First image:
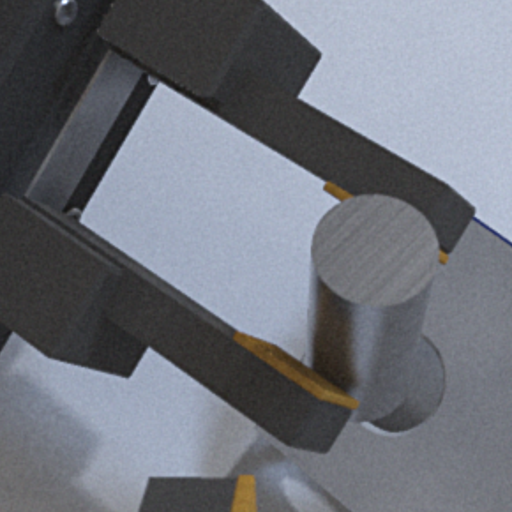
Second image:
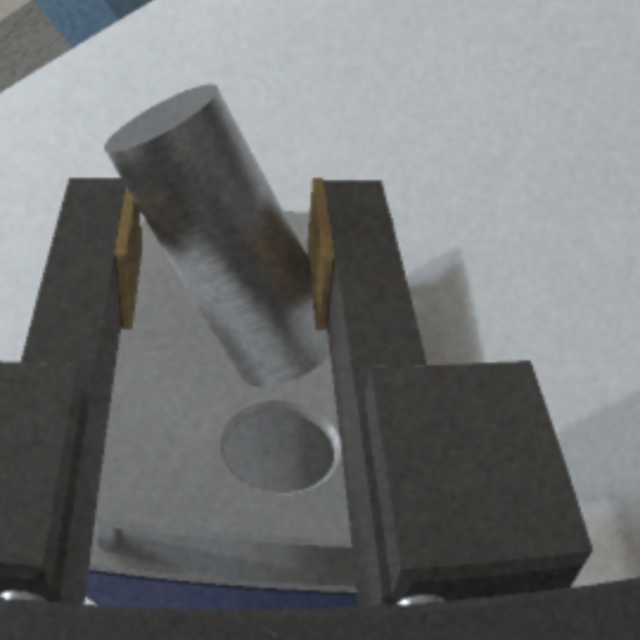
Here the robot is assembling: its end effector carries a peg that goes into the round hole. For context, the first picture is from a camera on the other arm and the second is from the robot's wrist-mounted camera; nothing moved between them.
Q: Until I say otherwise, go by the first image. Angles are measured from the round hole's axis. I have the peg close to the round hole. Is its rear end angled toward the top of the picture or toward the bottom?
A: Top

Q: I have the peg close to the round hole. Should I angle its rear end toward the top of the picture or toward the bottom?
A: Bottom

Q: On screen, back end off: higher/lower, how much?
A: Higher, 25°

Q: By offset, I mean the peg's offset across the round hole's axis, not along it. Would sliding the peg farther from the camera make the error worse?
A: No

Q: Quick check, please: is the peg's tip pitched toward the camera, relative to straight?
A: No

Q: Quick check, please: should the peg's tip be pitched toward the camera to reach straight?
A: Yes
